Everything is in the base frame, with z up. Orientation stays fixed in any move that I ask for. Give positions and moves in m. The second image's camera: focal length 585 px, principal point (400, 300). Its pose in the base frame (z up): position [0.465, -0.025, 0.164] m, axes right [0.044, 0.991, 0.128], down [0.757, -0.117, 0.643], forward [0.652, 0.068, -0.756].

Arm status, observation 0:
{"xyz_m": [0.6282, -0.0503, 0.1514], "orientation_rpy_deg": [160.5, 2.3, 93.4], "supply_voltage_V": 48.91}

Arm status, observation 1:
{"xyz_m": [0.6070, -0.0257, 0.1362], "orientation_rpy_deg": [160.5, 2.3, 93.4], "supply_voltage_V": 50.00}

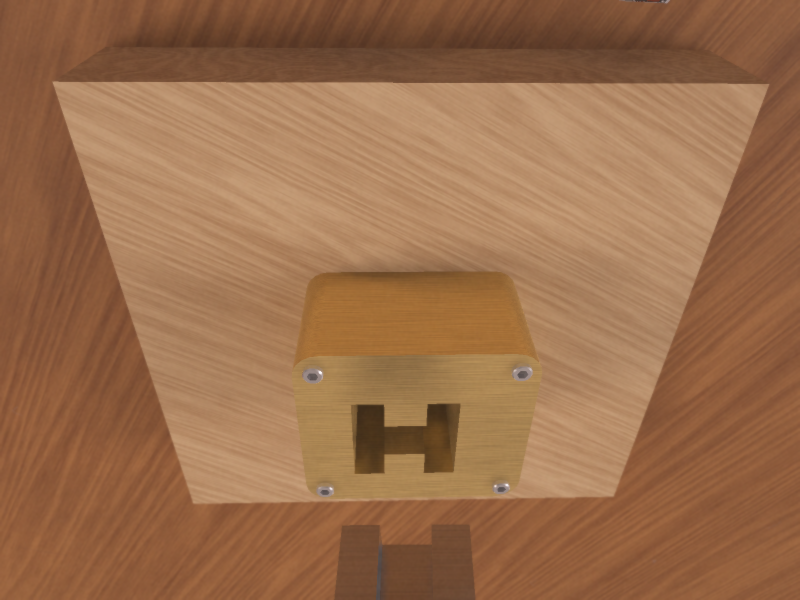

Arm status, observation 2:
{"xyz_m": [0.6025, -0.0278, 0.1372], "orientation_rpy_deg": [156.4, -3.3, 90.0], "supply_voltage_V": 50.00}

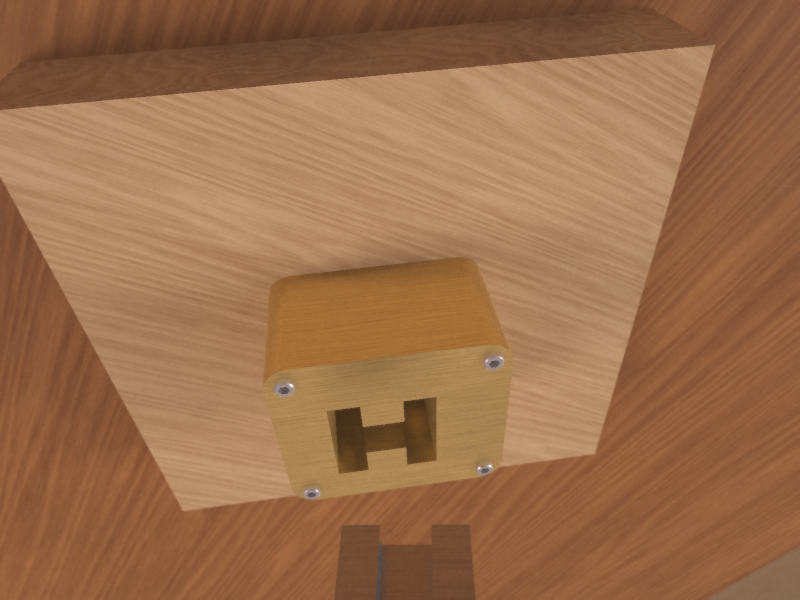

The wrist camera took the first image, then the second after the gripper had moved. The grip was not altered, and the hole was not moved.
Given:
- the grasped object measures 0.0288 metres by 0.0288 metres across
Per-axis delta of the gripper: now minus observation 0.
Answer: [-0.0257, 0.0225, -0.0142]
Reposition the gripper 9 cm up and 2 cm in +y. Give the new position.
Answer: [0.6025, -0.0078, 0.2272]
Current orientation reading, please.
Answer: [156.4, -3.3, 90.0]
